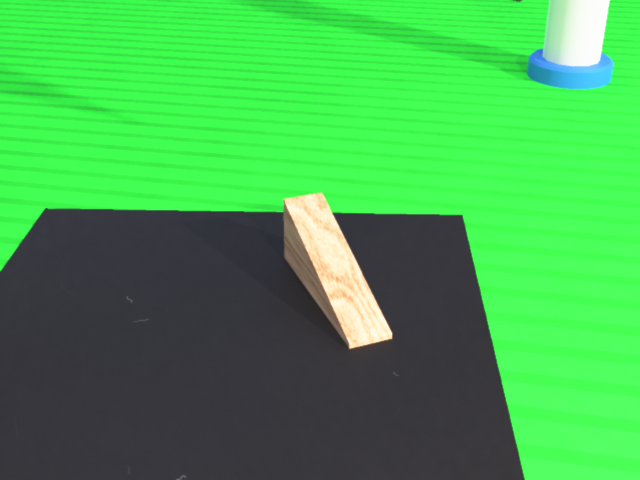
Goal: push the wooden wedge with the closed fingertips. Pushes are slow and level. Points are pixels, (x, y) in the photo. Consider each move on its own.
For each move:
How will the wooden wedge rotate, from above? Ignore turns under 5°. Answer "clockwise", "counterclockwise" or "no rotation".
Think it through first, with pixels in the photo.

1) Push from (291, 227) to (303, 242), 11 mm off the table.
Center of mass: (324, 262)
The line of the push goes through the center of mass.
That leaves almost no lever to turn it.
Answer: no rotation

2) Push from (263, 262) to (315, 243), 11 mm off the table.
Center of mass: (324, 262)
Looking along the push, its line passes 30 mm left of the center of mass.
Pushing on the left turns it clockwise.
Answer: clockwise

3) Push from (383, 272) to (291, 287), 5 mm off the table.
Center of mass: (324, 262)
Looking along the push, its line passes 7 mm left of the center of mass.
Pushing on the left turns it clockwise.
Answer: clockwise

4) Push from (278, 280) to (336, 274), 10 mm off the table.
Center of mass: (324, 262)
Looking along the push, its line passes 8 mm right of the center of mass.
Pushing on the right turns it counterclockwise.
Answer: counterclockwise

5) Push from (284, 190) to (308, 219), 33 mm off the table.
Center of mass: (324, 262)
The line of the push goes through the center of mass.
That leaves almost no lever to turn it.
Answer: no rotation

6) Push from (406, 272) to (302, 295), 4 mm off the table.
Center of mass: (324, 262)
Looking along the push, its line passes 15 mm left of the center of mass.
Pushing on the left turns it clockwise.
Answer: clockwise

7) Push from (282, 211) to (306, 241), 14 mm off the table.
Center of mass: (324, 262)
The line of the push goes through the center of mass.
That leaves almost no lever to turn it.
Answer: no rotation

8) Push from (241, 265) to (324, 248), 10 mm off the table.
Center of mass: (324, 262)
Looking along the push, its line passes 25 mm left of the center of mass.
Pushing on the left turns it clockwise.
Answer: clockwise
